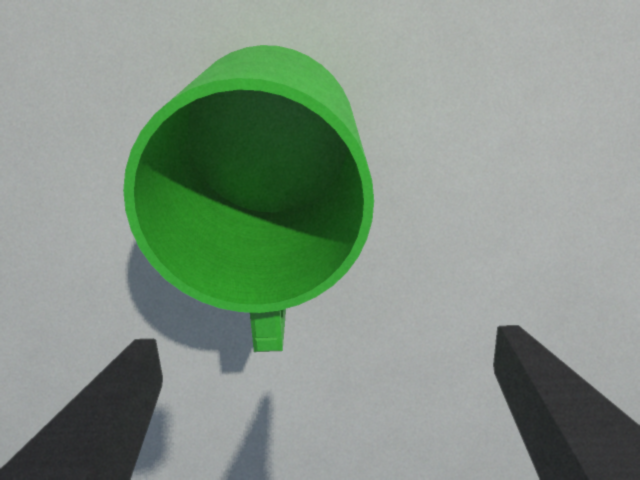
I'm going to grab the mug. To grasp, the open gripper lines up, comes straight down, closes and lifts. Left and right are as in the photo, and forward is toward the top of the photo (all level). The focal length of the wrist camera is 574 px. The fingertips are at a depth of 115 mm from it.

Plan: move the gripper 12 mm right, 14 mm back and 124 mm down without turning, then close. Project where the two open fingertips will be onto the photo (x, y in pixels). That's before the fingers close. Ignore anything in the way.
(268, 202) and (433, 196)

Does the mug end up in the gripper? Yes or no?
Yes

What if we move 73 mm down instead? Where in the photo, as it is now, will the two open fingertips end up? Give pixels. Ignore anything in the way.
(215, 219) and (428, 211)
